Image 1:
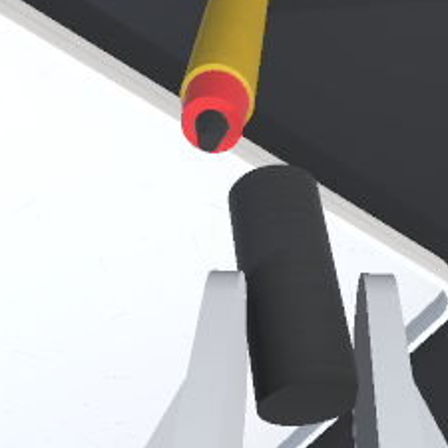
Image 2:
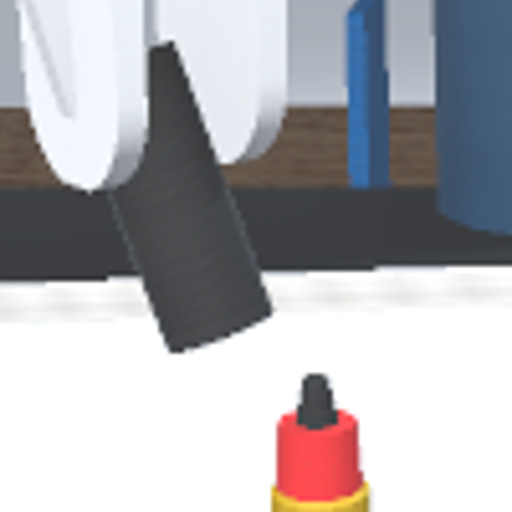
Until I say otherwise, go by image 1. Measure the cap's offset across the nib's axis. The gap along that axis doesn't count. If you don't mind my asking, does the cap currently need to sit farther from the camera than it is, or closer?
closer

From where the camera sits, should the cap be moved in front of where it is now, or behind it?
in front

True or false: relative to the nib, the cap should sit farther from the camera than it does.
False

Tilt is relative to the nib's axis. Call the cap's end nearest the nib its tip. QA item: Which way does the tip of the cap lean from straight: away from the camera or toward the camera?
The tip leans 16° toward the camera.

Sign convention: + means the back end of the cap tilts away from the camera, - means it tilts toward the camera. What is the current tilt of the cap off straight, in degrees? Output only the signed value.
+16

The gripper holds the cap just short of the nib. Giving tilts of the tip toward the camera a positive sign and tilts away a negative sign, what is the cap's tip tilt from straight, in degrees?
+16°

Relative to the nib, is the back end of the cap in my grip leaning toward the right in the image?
Yes

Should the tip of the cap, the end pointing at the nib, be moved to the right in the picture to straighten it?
Yes

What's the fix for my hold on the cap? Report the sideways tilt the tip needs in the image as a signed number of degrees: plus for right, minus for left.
13°

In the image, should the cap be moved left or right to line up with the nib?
Left

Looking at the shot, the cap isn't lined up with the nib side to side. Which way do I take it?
Left
